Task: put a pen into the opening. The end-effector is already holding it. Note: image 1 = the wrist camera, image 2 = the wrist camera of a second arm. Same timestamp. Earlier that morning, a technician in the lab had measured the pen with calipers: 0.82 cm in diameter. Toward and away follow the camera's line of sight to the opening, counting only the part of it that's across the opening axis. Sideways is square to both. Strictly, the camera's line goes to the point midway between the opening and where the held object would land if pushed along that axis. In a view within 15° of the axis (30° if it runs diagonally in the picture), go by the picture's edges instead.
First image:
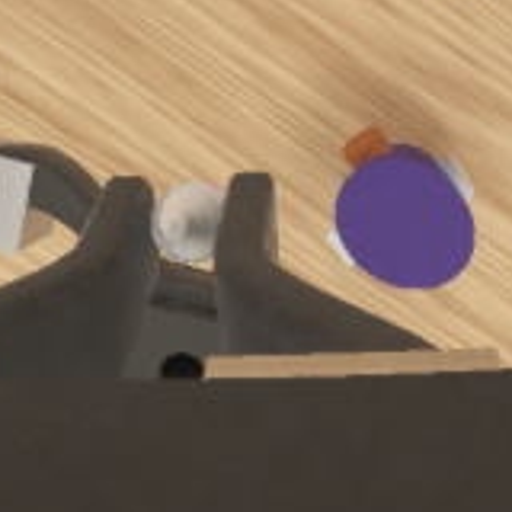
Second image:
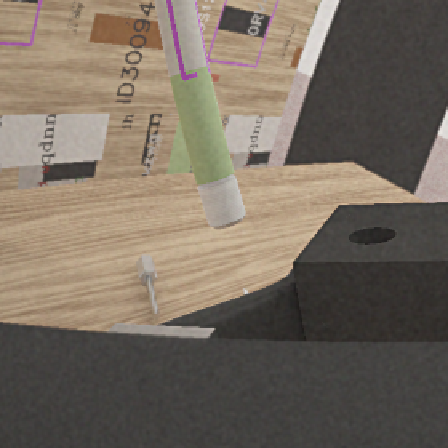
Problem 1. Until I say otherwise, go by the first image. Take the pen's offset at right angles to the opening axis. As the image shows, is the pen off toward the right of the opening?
Yes
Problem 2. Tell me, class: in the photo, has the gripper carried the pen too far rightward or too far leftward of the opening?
It has carried it too far rightward.
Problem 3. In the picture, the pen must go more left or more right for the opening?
More left
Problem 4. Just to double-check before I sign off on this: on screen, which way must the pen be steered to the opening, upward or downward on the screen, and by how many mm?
Downward, 29.5 mm
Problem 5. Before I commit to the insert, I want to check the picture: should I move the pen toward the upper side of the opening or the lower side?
Move it toward the lower side in the picture.
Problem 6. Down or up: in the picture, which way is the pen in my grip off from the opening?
up
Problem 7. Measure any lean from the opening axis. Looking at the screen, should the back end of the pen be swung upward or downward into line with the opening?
downward
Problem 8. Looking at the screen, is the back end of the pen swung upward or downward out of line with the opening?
upward
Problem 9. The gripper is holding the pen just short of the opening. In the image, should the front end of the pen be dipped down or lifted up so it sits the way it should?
up
